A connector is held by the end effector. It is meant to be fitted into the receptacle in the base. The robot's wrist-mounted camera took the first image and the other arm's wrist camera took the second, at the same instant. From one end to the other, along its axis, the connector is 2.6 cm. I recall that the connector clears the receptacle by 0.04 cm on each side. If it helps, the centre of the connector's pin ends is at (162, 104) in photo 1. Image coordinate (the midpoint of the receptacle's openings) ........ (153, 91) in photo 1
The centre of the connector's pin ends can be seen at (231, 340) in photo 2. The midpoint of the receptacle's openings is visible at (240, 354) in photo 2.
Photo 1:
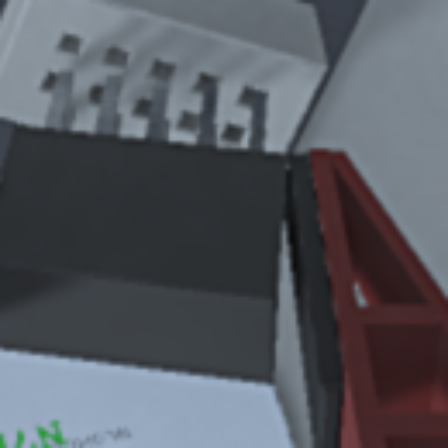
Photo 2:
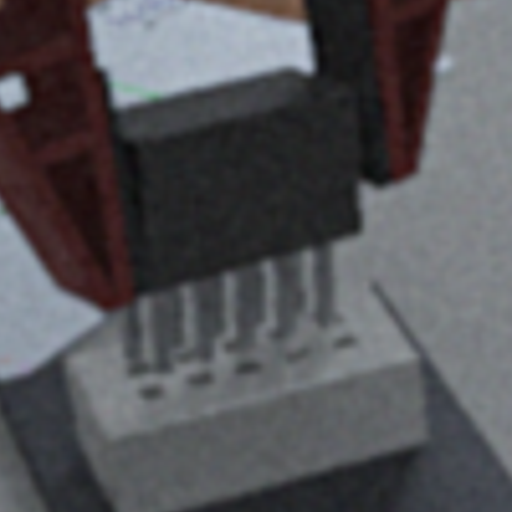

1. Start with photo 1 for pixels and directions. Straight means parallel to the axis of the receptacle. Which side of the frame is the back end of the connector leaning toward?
Left
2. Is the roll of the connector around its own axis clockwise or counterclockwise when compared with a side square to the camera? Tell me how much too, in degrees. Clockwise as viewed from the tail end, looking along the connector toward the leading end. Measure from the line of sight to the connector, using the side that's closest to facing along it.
counterclockwise, 7 degrees
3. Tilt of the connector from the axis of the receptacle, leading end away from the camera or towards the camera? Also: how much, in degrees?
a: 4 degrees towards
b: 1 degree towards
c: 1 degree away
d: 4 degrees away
a
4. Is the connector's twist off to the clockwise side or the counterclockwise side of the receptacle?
counterclockwise
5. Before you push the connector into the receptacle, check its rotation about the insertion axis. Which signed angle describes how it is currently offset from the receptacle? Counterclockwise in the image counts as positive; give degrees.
+20°
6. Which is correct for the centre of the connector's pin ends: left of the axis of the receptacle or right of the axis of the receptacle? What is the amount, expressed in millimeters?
right, 0.9 mm
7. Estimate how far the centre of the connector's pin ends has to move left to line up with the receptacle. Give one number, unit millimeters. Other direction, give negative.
0.9
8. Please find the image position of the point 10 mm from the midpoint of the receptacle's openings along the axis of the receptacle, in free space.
(156, 158)
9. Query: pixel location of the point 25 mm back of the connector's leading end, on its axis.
(126, 312)
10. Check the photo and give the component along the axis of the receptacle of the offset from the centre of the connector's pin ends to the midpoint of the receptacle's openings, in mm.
2.2 mm
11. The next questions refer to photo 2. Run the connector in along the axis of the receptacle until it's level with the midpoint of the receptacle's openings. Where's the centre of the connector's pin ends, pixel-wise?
(234, 358)
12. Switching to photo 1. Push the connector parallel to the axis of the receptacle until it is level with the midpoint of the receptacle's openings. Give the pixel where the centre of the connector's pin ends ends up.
(162, 90)
